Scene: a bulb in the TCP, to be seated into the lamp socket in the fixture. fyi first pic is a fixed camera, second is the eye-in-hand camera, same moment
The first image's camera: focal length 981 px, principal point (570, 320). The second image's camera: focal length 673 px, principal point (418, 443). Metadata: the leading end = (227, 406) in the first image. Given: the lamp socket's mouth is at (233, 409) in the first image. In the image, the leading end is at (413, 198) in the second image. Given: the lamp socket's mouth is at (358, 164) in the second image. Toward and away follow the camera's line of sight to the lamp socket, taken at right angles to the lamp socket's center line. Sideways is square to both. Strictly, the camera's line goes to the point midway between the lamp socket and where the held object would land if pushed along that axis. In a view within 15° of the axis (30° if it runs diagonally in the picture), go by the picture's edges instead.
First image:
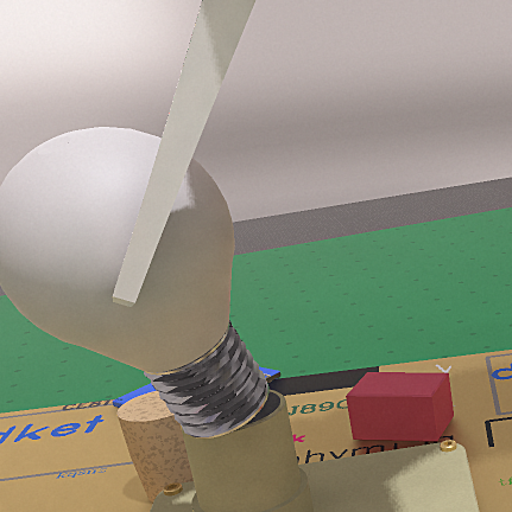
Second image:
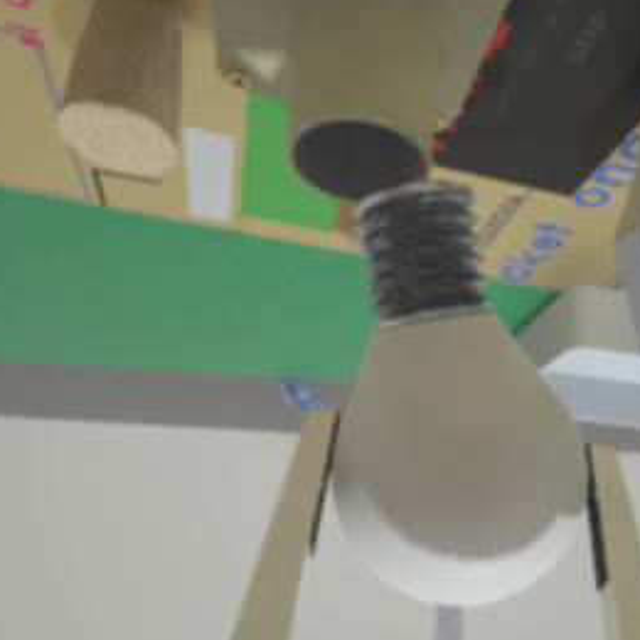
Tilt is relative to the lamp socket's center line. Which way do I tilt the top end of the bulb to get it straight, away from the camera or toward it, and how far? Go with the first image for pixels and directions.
Away from the camera, 14 degrees
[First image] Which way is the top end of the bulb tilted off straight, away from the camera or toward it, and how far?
Toward the camera, 14 degrees
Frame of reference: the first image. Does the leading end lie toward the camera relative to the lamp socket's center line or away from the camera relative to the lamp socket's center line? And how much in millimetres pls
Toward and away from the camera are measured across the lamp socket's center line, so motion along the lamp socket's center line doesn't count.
toward, 11.6 mm
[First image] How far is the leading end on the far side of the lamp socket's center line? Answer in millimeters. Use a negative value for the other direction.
-11.6
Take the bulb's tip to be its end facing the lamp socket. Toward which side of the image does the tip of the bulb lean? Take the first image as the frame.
Right
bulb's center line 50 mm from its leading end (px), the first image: (134, 265)
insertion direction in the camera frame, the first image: [0.07, 0.93, 0.35]
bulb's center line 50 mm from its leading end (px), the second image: (451, 438)
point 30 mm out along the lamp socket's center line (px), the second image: (347, 301)
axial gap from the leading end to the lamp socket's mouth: 5.9 mm
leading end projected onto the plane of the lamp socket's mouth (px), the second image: (415, 173)
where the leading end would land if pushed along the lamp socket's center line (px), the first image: (231, 425)
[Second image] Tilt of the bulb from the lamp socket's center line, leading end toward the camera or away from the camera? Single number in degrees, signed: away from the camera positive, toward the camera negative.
-16
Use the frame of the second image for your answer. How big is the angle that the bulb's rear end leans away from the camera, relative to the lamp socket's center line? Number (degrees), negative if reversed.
+16
